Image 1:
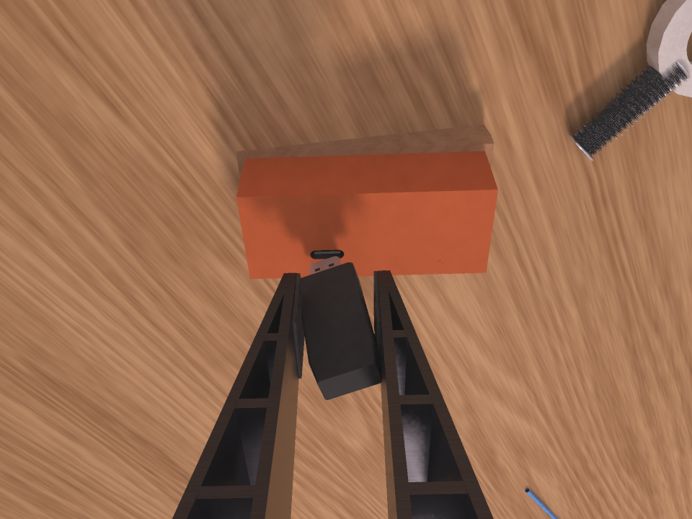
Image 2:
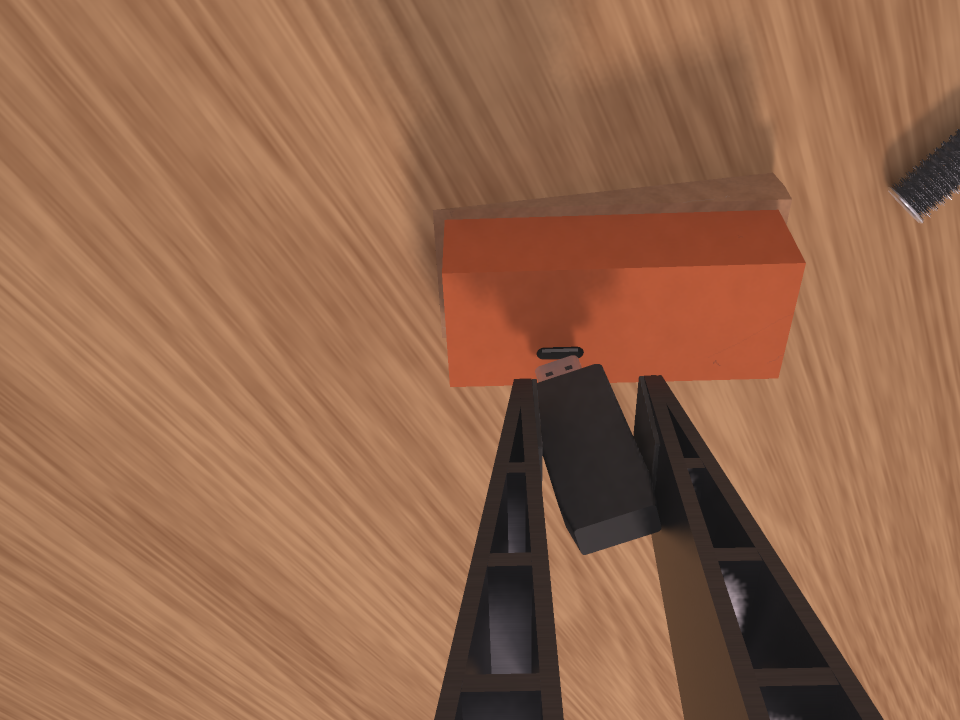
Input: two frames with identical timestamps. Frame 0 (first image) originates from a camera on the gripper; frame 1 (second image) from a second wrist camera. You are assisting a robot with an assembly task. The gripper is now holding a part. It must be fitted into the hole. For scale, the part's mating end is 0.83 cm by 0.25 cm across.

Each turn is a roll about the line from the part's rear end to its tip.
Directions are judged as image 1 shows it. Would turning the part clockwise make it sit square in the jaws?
Yes
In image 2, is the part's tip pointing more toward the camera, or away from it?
Away
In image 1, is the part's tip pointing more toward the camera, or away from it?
Away
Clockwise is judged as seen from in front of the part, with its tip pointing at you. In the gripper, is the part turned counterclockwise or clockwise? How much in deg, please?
15 degrees clockwise
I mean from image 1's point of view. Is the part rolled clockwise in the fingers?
No
